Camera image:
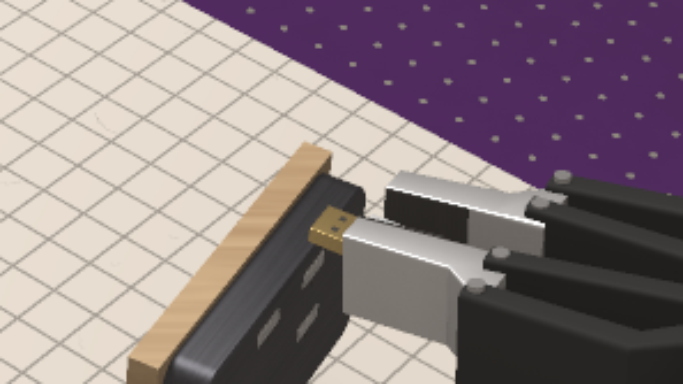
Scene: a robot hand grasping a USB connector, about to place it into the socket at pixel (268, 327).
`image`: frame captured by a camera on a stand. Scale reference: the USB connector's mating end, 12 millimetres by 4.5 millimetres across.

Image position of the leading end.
(318, 223)
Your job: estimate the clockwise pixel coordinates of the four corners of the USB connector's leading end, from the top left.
(328, 204), (326, 218), (307, 241), (309, 227)
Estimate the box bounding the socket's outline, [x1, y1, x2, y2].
[257, 308, 279, 346]
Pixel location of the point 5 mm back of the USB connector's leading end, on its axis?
(335, 230)
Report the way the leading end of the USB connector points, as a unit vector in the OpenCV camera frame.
[-0.90, -0.39, 0.19]
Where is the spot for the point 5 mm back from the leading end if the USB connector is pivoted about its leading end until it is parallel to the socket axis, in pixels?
(335, 229)
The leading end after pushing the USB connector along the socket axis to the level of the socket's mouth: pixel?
(280, 208)
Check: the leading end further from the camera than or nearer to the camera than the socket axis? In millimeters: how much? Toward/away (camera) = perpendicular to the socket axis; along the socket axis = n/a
nearer, 29.1 mm
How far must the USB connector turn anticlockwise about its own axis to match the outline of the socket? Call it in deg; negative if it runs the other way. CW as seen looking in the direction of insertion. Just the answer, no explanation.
5
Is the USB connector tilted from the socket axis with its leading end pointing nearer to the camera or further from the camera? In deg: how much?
nearer, 2°
